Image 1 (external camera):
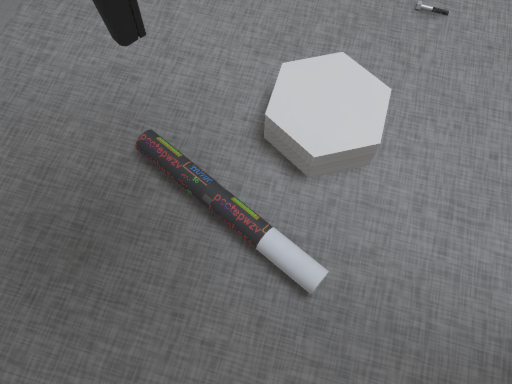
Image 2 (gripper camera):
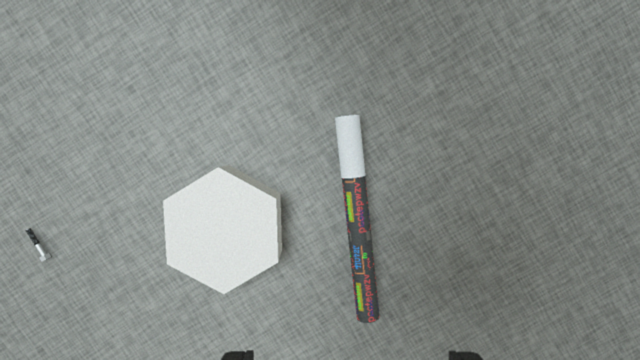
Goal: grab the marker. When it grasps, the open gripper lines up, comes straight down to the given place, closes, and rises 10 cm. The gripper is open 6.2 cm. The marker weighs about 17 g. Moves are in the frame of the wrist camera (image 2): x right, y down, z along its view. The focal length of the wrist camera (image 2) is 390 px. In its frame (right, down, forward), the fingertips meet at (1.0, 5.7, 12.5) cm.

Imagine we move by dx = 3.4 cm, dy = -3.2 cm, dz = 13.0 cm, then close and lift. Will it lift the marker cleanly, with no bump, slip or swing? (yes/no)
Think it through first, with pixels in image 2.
Open fingertips: (339, 217) and (434, 218)
Their height above the table: 1.8 cm
Way in: clear.
Between the pads: nothing. They close 0.2 cm short of it.
Answer: no

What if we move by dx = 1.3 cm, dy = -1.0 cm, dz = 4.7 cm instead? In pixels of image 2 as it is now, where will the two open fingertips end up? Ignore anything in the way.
(302, 285) and (443, 286)

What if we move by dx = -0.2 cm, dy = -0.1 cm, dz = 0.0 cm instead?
(247, 354) and (441, 355)

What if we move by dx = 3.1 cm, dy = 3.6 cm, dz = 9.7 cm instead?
(337, 343) and (446, 343)

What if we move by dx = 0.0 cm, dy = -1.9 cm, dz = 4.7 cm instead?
(272, 266) and (412, 266)
